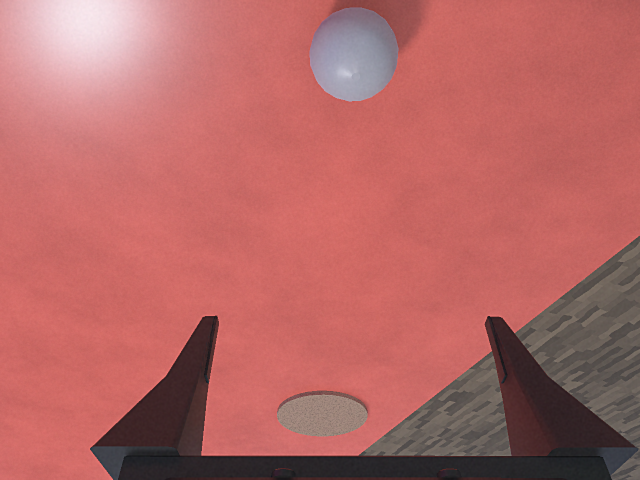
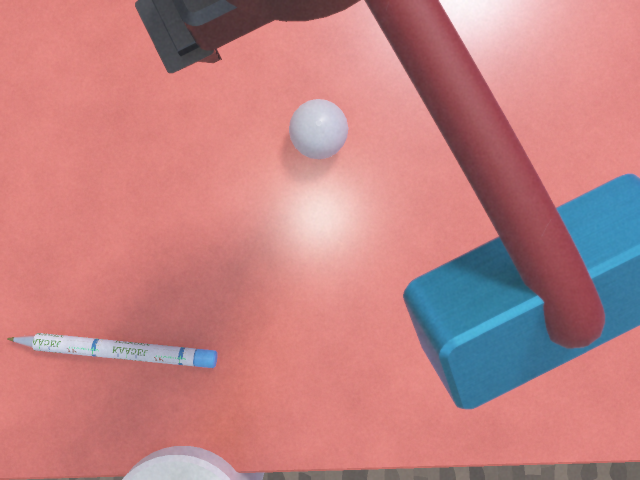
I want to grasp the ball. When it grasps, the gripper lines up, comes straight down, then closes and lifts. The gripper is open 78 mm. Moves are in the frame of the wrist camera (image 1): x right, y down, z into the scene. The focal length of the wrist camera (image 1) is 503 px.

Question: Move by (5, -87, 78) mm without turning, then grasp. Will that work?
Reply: No

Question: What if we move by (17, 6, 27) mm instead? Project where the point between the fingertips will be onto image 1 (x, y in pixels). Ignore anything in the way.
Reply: (395, 323)

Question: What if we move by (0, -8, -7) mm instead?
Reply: (353, 293)

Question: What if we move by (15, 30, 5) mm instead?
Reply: (400, 415)

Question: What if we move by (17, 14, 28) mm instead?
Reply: (397, 345)

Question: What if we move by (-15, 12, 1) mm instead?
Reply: (300, 358)

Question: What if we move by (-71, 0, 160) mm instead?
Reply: (219, 278)

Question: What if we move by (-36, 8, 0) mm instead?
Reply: (229, 347)

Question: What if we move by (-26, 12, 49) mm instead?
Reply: (276, 329)
